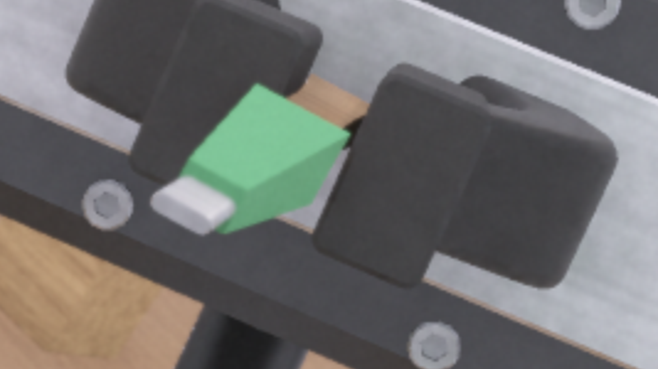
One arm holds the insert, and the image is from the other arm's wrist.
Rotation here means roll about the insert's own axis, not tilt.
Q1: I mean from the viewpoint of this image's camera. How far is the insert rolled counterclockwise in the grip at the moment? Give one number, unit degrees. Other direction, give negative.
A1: -5.0
